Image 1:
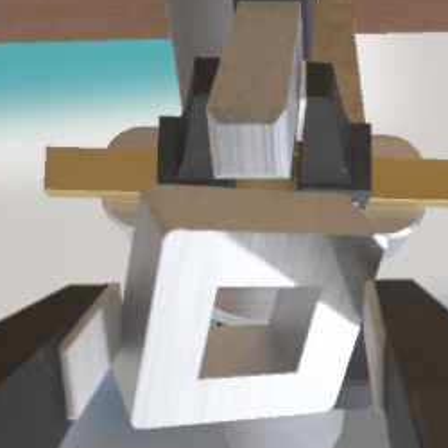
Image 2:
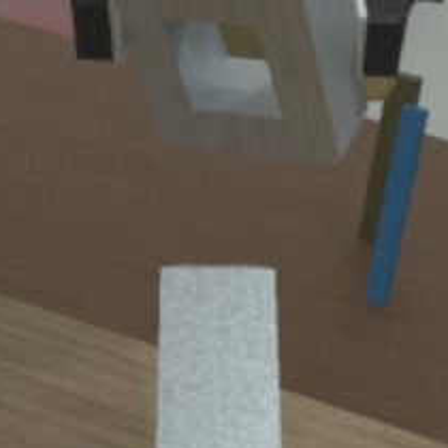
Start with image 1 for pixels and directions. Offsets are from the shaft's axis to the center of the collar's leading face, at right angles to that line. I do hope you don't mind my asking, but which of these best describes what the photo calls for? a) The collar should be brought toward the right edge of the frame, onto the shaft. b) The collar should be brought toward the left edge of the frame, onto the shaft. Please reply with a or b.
b

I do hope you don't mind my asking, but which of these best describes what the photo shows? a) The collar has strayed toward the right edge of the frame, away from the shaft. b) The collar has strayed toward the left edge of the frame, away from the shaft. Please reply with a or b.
a

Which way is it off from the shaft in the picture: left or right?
Right

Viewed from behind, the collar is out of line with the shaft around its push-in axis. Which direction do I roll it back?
Counterclockwise

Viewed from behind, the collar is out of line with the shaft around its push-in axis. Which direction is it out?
Clockwise

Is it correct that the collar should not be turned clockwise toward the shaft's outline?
Yes

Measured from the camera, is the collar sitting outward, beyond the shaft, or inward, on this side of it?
Outward

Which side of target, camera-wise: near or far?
Far.

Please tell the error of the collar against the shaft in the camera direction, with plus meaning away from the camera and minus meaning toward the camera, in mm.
+1.9 mm

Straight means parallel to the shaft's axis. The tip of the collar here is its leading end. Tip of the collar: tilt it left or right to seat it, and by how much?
Right by 23.7°

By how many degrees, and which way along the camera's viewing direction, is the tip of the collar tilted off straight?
6.6° away from the camera

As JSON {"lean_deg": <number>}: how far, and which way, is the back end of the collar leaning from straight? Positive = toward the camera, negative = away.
{"lean_deg": 6.6}

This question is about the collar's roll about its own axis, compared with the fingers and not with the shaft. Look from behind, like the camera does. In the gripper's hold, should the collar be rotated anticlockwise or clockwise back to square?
It should be rotated anticlockwise by 16.5 degrees.

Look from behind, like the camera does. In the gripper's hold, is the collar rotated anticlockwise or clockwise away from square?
It's rotated clockwise by 16.5 degrees.

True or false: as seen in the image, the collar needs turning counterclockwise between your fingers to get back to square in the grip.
True
